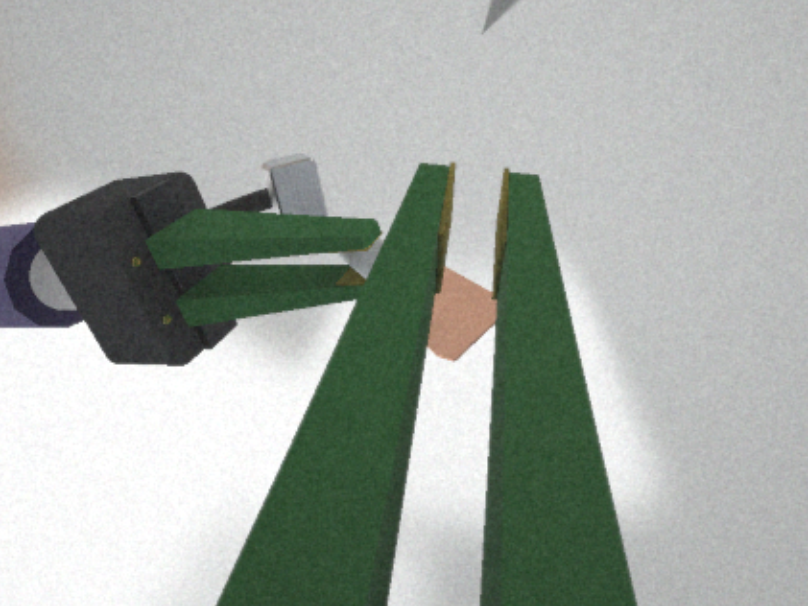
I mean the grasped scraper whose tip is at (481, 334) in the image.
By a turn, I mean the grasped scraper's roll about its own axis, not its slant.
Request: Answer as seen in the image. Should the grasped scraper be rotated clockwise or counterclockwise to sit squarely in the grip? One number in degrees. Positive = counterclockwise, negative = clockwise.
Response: -16
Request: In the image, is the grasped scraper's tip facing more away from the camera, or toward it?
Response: Toward
